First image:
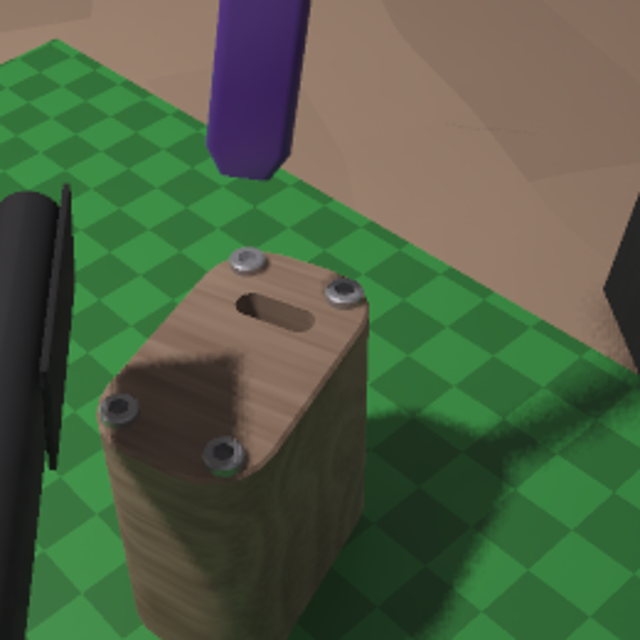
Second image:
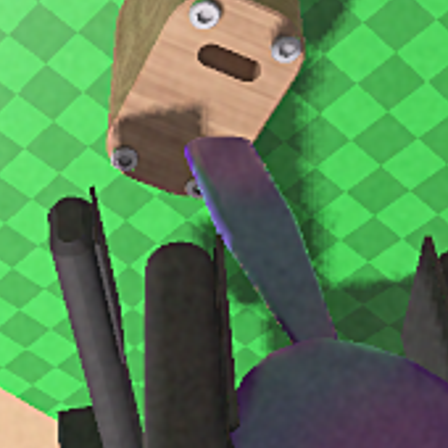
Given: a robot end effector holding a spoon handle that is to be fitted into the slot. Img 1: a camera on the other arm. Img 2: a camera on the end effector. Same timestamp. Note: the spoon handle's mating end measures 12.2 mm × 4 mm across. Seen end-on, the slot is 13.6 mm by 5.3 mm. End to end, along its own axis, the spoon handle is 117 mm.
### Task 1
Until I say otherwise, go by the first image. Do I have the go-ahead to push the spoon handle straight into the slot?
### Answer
Not yet. Swing the spoon handle's rear end 9° left and 16° to the near side, pivoting on its leading end. Turn it 24° clockwise, as seen from its rear end. Move the spoon handle 3 mm right and 1 mm to the near side. Then push it straight in.
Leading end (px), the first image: (244, 175)
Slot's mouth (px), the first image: (274, 312)
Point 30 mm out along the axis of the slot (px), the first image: (267, 156)
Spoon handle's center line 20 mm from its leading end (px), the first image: (260, 37)
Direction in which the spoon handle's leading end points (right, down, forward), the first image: [-0.07, 0.90, 0.42]
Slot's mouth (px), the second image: (229, 63)
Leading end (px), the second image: (215, 142)
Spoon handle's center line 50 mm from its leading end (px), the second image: (272, 256)
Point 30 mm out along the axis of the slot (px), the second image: (234, 154)
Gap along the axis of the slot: 27 mm
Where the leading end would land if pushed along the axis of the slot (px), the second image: (212, 62)
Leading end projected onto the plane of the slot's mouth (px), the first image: (253, 310)

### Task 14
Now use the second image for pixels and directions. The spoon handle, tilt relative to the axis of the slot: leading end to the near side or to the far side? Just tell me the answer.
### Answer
Far side

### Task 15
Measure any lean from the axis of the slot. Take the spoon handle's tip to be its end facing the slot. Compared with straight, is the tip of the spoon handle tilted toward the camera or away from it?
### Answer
The tip is tilted 17° away from the camera.
